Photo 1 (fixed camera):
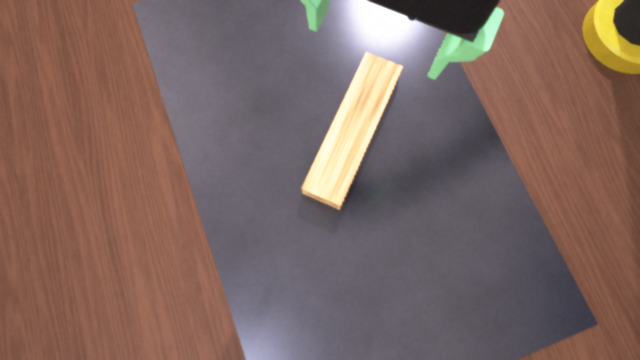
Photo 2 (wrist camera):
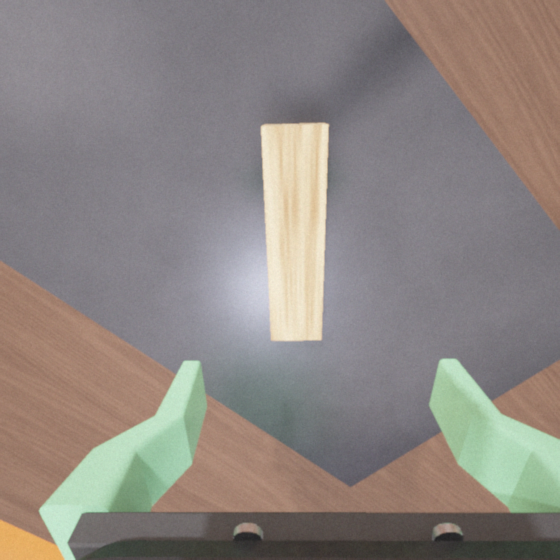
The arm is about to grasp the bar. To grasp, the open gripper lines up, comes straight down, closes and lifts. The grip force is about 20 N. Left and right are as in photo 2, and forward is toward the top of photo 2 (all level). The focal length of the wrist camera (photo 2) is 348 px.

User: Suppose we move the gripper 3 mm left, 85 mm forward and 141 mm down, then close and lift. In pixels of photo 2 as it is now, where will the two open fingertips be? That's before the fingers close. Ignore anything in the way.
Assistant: (234, 96) and (361, 94)

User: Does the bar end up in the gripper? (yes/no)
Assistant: no

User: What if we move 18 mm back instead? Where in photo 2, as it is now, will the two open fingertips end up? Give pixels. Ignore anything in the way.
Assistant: (209, 425) and (423, 424)

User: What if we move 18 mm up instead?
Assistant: (190, 432) and (459, 431)

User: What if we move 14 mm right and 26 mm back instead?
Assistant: (249, 441) and (458, 441)

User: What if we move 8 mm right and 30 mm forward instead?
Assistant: (221, 303) and (483, 300)
